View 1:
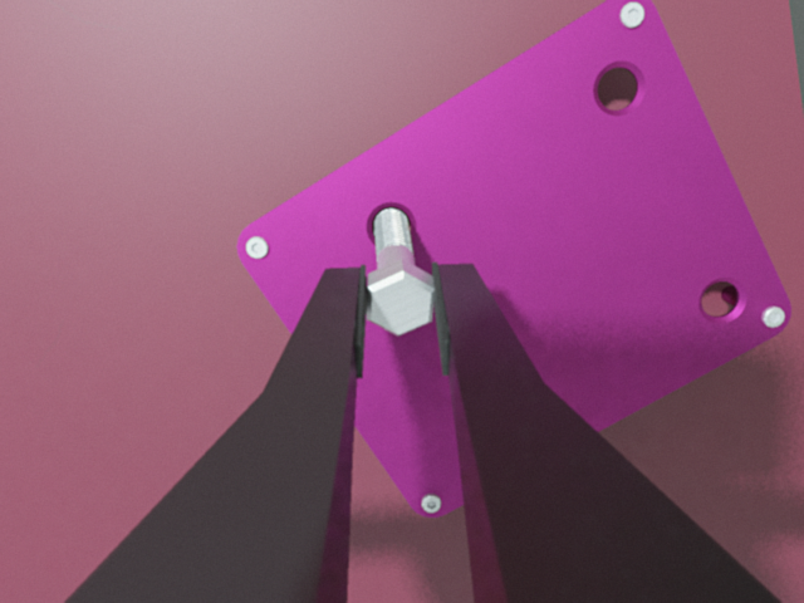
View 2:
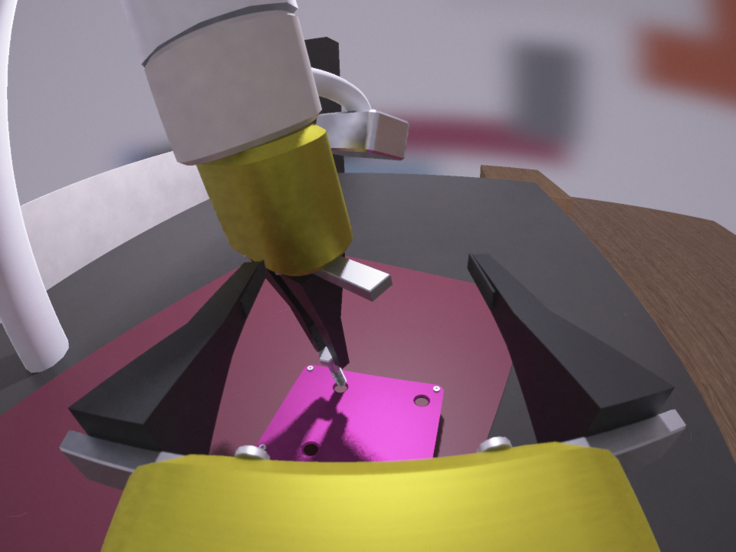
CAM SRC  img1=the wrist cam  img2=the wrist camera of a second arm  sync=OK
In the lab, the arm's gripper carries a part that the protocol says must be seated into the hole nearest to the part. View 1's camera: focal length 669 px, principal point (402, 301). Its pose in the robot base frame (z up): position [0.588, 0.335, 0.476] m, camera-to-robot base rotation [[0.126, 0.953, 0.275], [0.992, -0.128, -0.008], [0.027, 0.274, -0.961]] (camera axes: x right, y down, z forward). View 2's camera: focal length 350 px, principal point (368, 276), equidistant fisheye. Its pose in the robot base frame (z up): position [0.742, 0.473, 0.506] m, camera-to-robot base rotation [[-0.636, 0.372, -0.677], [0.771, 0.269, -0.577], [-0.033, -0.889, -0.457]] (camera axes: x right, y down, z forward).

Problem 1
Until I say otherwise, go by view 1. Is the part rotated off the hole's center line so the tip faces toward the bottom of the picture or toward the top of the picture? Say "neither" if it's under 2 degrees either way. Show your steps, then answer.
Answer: Tip at (391, 223)
30 mm back along its center line: (398, 289)
If it were straight, that would be at (393, 249)
The difference has a component of 41.5 px toward the bottom of the picture
At about 5.04 px/mm, that's 41.5 / 5.04 = 8.2 mm
Its rear end leans asin(8.2 / 30) = 16° that way, so its tip points toward the top of the picture
=> up
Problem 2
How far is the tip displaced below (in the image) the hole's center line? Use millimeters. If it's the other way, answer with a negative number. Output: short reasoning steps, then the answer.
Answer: Tip at (391, 223), hole at (391, 227)
Gap along the axis ≈ 4.1 mm
Pushed straight in, it lands at (391, 220)
Its miss has a component of 6.2 px toward the top of the picture
Scale that way ≈ 4.14 px/mm
Offset = 6.2 / 4.14 = 1.5 mm
=> -1.5
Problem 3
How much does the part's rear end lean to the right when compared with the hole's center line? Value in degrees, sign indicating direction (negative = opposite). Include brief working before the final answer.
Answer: Tip at (391, 223)
30 mm back along its center line: (398, 289)
If it were straight, that would be at (393, 249)
The difference has a component of 5.7 px to the right
At about 5.17 px/mm, that's 5.7 / 5.17 = 1.1 mm
Its rear end leans asin(1.1 / 30) = 2° that way, so its tip points to the left
=> 2
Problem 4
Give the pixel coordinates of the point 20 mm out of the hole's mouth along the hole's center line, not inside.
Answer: (392, 242)
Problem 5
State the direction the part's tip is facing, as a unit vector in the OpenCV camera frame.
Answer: [-0.06, -0.53, 0.85]
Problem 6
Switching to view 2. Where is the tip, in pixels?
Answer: (341, 382)
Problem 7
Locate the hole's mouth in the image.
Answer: (340, 387)
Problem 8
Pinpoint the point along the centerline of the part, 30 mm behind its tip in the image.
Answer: (330, 358)
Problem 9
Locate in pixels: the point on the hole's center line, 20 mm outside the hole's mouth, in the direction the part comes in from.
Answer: (338, 367)
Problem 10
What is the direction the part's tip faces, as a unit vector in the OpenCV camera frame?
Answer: [0.21, 0.75, 0.63]
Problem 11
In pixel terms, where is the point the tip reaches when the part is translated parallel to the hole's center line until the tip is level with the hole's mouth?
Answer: (341, 385)
